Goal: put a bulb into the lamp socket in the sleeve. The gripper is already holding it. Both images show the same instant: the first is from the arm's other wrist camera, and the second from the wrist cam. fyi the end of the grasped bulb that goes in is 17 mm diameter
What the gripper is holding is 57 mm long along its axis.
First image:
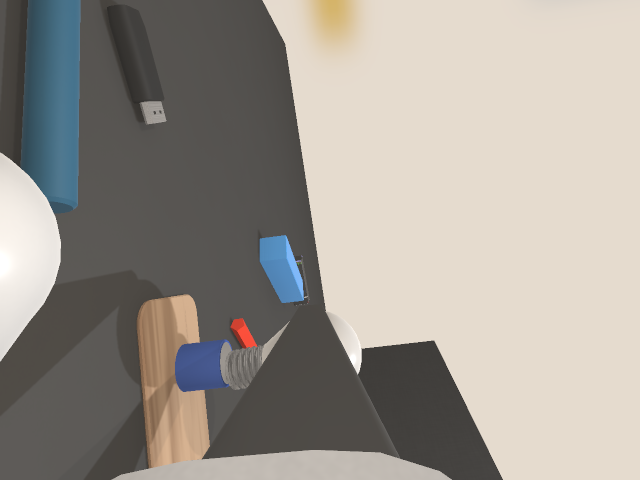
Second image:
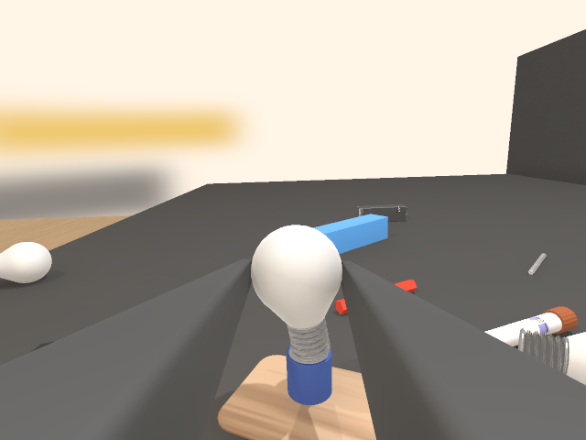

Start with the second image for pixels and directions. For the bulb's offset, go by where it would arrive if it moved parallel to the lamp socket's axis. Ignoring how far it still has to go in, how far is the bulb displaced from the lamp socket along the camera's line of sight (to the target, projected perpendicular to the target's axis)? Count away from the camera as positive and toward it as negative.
-4.3 mm
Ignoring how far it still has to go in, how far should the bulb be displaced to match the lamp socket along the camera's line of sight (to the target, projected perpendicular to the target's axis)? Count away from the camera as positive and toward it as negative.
+4.3 mm
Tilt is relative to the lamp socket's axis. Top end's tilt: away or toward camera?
toward
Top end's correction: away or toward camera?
away
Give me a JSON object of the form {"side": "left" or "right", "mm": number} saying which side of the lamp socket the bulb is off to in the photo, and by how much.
{"side": "right", "mm": 1.2}
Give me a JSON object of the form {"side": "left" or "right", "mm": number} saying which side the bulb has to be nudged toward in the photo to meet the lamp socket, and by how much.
{"side": "left", "mm": 1.2}
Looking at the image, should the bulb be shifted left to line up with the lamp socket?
Yes
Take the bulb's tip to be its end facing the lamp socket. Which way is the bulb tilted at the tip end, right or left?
Right
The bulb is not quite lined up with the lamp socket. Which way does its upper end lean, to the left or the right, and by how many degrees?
To the left, 8°
